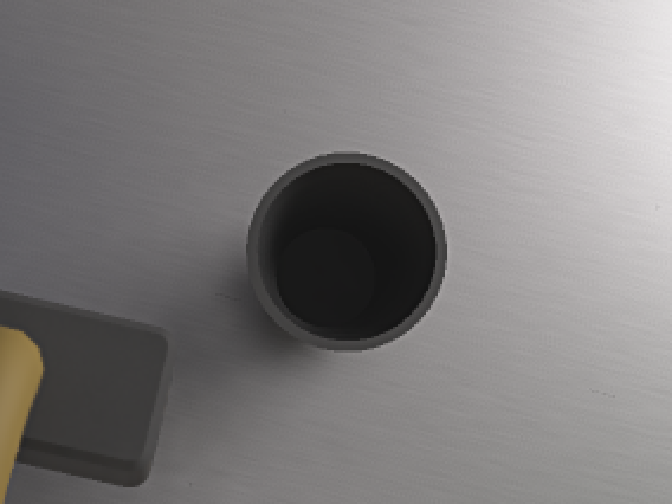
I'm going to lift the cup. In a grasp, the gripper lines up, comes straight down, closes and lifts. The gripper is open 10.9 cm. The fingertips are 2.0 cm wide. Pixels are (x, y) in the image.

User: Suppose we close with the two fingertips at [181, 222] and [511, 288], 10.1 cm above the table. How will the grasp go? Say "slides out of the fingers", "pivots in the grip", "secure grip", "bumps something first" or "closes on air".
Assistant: closes on air
